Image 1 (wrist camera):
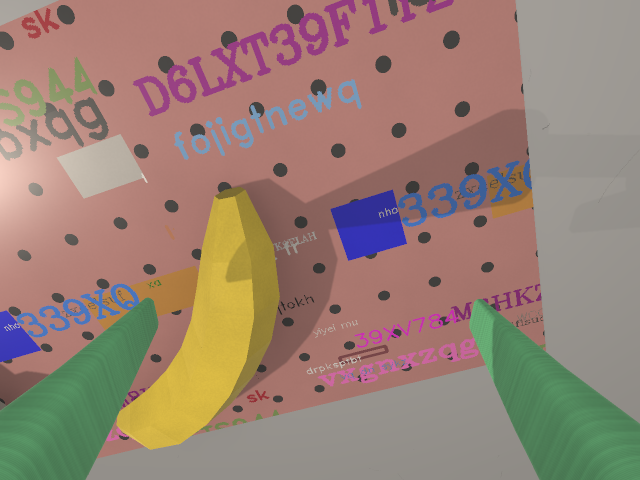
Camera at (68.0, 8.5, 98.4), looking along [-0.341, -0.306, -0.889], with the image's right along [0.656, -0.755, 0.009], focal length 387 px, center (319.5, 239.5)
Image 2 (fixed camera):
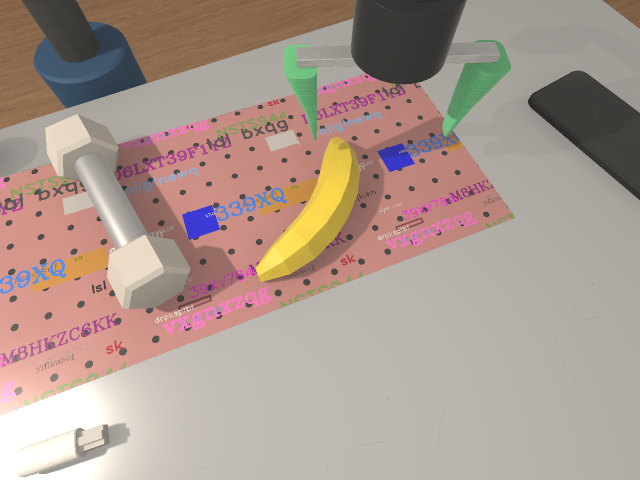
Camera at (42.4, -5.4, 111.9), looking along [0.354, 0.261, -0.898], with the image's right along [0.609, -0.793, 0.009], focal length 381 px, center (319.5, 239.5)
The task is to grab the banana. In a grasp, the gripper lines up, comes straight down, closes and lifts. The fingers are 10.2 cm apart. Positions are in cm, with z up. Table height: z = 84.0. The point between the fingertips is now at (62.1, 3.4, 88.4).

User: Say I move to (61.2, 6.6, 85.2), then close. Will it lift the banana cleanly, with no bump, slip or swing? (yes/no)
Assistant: no

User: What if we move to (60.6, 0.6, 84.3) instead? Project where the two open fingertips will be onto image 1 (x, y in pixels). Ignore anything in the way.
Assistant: (227, 309) and (452, 310)

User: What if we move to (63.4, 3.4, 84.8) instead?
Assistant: (207, 233) and (465, 235)
